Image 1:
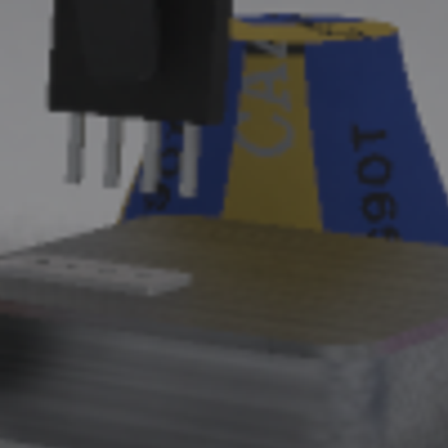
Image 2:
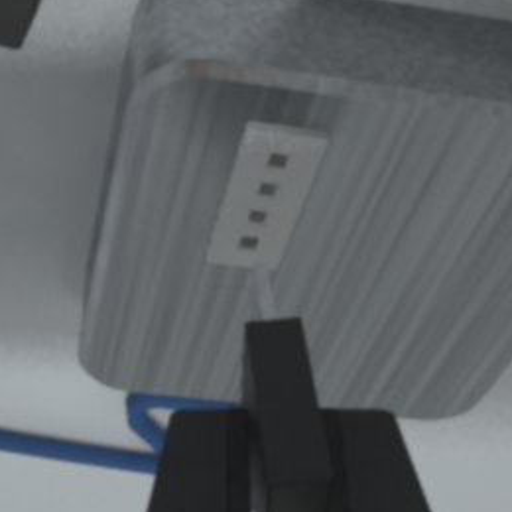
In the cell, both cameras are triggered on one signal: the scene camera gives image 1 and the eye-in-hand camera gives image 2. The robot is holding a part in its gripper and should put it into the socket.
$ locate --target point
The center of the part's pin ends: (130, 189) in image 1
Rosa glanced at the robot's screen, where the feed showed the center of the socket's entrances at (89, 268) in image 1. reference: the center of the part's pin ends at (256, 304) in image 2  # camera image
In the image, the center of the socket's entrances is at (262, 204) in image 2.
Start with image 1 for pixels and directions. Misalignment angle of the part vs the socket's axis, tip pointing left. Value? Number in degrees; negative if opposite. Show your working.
Tip at (130, 189)
10 mm back along its center line: (135, 109)
If it were straight, that would be at (130, 110)
The difference has a component of 5.1 px right
At about 8.1 px/mm, that's 5.1 / 8.1 = 0.6 mm
Its back end leans asin(0.6 / 10) = 3° that way, so its tip points left
Answer: +3

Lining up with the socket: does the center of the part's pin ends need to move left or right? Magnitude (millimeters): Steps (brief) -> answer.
Tip at (130, 189), socket at (89, 268)
Gap along the axis ≈ 10.6 mm
Pushed straight in, it lands at (129, 273)
Its miss has a component of 39.8 px right
Scale that way ≈ 8.01 px/mm
Offset = 39.8 / 8.01 = 5.0 mm
Answer: 5.0 mm left

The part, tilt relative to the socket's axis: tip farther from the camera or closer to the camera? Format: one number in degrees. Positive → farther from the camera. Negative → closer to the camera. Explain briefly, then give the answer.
If it were straight, the part would be seen about 80° from end-on
It's seen about 85° from end-on
Its back end leans 85 - 80 = 5° farther from the camera, so its tip points closer to the camera
Answer: -5

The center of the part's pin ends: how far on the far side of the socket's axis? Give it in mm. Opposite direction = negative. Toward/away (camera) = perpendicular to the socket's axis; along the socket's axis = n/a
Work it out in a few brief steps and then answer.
Image 1: tip at (130, 189), socket at (89, 268)
Image 2: tip at (256, 304), socket at (262, 204)
Let g be the gap along the axis, d the offset away from image 1's camera, and s the offset to the right in image 1
s ≈ 5.0 mm
In image 1 it looks 9.8 mm out along the axis: 0.98 g + 0.2 d = 9.8
In image 2 it looks -1.4 mm across the axis (right is positive): 0.95 d + 0.31 s = -1.4
Solving: g = 10.6 mm, d = -3.1 mm
Answer: -3.1

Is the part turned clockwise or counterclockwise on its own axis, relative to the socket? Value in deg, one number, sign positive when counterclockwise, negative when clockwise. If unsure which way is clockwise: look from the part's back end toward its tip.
+11

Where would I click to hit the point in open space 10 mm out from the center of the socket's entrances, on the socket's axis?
(90, 190)

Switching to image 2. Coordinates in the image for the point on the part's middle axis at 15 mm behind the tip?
(276, 417)

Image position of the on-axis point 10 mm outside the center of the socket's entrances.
(266, 270)

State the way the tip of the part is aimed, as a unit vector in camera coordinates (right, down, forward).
[-0.11, -0.75, 0.65]

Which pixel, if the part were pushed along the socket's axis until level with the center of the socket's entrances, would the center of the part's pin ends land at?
(253, 235)

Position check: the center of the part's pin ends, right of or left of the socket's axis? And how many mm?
1.3 mm left
